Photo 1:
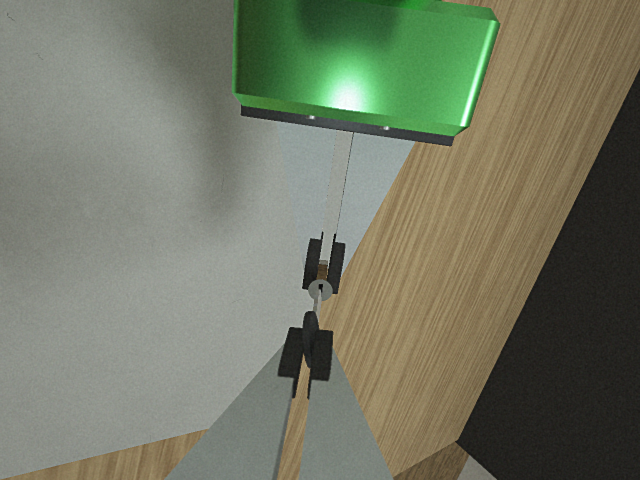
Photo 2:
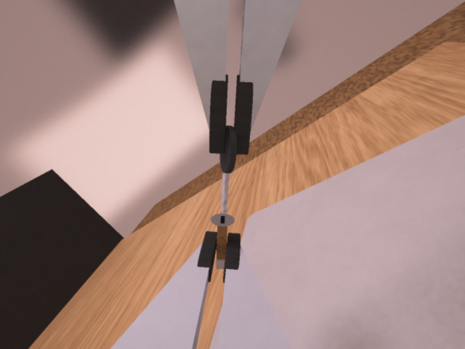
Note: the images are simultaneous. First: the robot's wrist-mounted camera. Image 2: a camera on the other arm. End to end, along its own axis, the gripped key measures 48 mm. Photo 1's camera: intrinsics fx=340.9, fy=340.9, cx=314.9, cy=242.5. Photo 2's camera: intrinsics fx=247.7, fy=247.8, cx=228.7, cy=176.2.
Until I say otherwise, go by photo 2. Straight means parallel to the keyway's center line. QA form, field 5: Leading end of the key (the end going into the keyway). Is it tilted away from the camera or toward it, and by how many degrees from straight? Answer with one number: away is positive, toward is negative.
-10.1°

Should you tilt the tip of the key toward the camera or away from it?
away

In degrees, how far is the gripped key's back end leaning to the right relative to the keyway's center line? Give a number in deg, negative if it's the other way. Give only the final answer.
0.9

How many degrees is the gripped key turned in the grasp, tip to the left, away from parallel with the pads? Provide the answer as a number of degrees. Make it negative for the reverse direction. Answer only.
0.9

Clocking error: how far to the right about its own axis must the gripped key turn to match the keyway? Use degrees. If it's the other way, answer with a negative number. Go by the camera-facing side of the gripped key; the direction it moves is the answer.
-13.7

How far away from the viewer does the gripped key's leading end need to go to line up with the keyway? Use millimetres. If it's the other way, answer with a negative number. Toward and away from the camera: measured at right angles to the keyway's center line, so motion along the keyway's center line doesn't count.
3

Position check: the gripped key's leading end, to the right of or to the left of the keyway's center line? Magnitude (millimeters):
Right, 1 mm
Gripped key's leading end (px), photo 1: [319, 291]
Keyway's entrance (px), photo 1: [320, 290]
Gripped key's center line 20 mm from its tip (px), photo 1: [315, 315]
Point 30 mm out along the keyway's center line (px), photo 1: [316, 319]
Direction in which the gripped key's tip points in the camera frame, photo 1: [0.10, -0.50, 0.86]
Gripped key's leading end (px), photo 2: [223, 212]
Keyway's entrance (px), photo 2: [222, 219]
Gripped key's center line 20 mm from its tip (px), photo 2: [225, 178]
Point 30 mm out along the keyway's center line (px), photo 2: [224, 171]
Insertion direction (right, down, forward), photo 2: [-0.04, 0.93, 0.37]
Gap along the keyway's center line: 6 mm
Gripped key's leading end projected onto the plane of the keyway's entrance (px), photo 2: [223, 222]
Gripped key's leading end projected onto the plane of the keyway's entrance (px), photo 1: [319, 286]

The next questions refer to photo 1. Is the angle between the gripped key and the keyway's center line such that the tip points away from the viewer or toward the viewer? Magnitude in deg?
Toward, 10.1°

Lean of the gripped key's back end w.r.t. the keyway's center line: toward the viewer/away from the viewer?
Away
